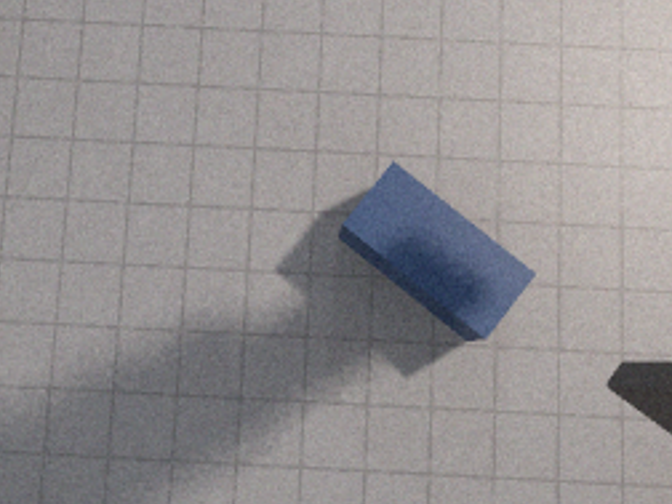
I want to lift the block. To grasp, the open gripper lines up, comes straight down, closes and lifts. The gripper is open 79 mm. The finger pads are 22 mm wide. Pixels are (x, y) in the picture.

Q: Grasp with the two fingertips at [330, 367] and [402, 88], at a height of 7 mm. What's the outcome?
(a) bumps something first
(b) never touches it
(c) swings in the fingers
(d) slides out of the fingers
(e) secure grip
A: e
